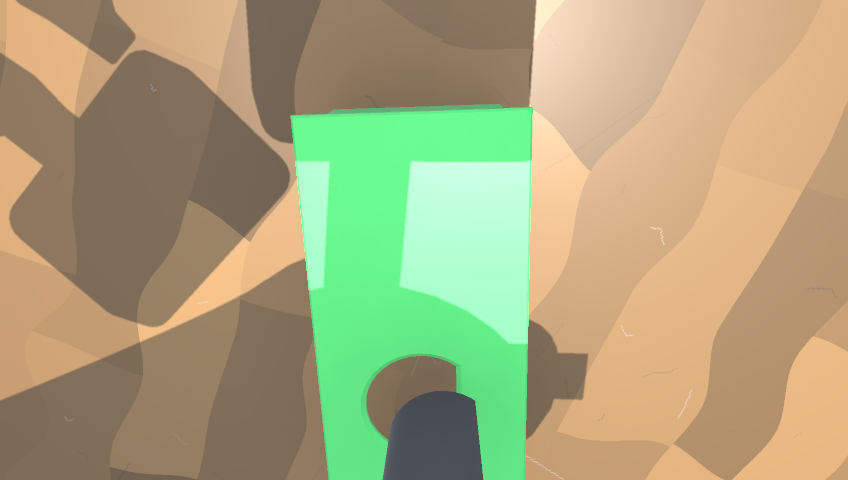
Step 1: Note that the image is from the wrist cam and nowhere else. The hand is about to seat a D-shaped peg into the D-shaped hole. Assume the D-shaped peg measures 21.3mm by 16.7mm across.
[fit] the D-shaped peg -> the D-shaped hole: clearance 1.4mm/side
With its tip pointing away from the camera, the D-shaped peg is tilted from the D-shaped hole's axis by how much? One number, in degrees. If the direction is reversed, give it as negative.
4
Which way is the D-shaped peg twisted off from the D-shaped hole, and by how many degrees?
Clockwise, 3°
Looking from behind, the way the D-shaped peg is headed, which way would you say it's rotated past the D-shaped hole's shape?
Clockwise.
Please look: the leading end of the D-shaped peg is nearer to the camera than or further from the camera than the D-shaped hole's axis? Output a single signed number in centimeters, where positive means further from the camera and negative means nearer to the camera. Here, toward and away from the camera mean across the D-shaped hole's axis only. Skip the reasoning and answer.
0.06
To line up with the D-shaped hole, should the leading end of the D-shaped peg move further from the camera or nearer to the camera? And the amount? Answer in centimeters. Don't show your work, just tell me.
0.06 cm nearer
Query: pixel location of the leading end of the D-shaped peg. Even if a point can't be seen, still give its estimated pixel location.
[442, 435]
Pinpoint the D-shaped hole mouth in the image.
[421, 407]
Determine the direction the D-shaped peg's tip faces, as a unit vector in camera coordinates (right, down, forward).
[0.03, -0.26, 0.97]
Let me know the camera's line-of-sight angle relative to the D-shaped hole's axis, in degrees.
34
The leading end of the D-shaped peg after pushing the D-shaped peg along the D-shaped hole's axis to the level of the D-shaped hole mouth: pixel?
[442, 410]
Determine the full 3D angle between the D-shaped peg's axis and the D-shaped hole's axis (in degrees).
4
